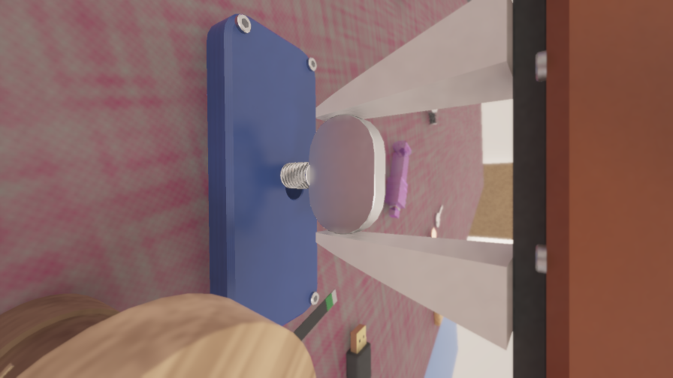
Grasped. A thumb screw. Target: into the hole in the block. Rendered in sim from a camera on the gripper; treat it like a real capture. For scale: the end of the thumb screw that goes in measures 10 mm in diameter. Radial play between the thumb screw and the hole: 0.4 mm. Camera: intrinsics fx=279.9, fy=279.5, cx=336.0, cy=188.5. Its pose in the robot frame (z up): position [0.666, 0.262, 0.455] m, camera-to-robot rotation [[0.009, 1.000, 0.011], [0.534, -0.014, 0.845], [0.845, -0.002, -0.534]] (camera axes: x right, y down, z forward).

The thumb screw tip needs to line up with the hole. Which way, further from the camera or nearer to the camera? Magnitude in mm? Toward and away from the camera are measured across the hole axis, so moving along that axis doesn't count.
Further, 4.0 mm
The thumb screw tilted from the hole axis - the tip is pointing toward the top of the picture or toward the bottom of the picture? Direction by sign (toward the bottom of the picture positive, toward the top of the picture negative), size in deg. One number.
-1.1
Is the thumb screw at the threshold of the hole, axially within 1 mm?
Yes
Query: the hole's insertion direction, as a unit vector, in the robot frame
[0.00, 0.00, -1.00]
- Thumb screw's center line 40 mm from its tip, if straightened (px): (385, 172)
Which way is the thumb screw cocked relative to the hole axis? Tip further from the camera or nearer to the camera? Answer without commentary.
Further
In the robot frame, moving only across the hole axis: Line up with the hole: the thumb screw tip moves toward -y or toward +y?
+y
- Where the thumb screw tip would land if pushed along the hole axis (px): (288, 175)
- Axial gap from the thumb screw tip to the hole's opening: 0.7 mm
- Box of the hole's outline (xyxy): [286, 173, 303, 199]
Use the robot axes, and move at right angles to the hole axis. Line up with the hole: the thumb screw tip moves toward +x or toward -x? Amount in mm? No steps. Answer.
+x, 4.2 mm
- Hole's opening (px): (295, 186)
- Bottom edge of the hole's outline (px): (295, 199)
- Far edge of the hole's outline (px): (303, 186)
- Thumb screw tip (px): (289, 175)
